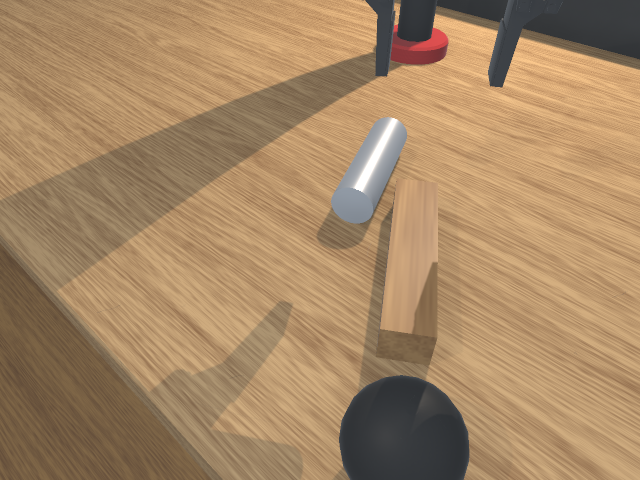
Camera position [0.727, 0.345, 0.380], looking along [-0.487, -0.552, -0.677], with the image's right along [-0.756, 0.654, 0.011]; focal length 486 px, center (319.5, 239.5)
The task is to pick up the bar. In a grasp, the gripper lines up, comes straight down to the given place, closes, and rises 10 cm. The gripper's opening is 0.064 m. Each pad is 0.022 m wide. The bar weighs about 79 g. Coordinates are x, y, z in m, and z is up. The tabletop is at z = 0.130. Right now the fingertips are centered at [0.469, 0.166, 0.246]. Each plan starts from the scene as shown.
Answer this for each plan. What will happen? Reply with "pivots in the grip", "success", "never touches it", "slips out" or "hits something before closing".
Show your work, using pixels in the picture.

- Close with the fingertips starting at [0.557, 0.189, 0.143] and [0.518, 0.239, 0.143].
Open fingertips: [354, 268] and [450, 282]
Their height above the table: 0.013 m
Way in: clear.
The fingers overlap it by 0.015 m from their tips.
Width at the pads: 0.032 m
Once gripped, the pads press on it head-on.
Weight: about 79 g
Center of mass: [410, 258], 0.016 m horizontally from the middle of where it's gripped
The pads can hold that.
Answer: success

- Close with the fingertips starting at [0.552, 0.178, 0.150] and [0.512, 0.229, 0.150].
Open fingertips: [350, 249] and [445, 262]
Their height above the table: 0.020 m
Way in: clear.
The fingers overlap it by 0.008 m from their tips.
Width at the pads: 0.032 m
Once gripped, the pads press on it head-on.
Weight: about 79 g
Center of mass: [410, 258], 0.005 m horizontally from the middle of where it's gripped
The pads can hold that.
Answer: success

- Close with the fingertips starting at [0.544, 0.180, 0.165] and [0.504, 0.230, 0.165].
Open fingertips: [362, 228] and [459, 241]
Their height above the table: 0.035 m
Way in: clear.
Between the pads: nothing. They close 0.008 m short of it.
Answer: never touches it

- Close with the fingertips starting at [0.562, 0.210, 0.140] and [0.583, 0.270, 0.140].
Open fingertips: [371, 293] and [421, 373]
Their height above the table: 0.010 m
Way in: a finger hits the bar at [388, 270].
Answer: hits something before closing

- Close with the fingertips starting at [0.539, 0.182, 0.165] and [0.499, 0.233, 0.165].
Open fingertips: [369, 228] and [466, 240]
Their height above the table: 0.035 m
Way in: clear.
Between the pads: nothing. They close 0.007 m short of it.
Answer: never touches it

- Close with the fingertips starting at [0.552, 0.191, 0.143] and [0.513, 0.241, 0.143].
Open fingertips: [362, 266] and [458, 280]
Their height above the table: 0.013 m
Way in: clear.
The fingers overlap it by 0.014 m from their tips.
Width at the pads: 0.031 m
Once gripped, the pads press on it head-on.
Weight: about 79 g
Center of mass: [410, 258], 0.014 m horizontally from the middle of where it's gripped
The pads can hold that.
Answer: success

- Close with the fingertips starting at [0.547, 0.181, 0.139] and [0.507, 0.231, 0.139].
Open fingertips: [357, 259] and [449, 272]
Their height above the table: 0.009 m
Way in: clear.
The fingers overlap it by 0.019 m from their tips.
Width at the pads: 0.032 m
Once gripped, the pads press on it head-on.
Weight: about 79 g
Center of mass: [410, 258], 0.003 m horizontally from the middle of where it's gripped
The pads can hold that.
Answer: success

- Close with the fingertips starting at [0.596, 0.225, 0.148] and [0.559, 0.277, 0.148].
Open fingertips: [350, 327] and [461, 349]
Their height above the table: 0.018 m
Way in: clear.
The fingers overlap it by 0.010 m from their tips.
Width at the pads: 0.032 m
Once gripped, the pads press on it head-on.
Weight: about 79 g
Center of mass: [410, 258], 0.069 m horizontally from the middle of where it's gripped
The pads can hold that.
Answer: success
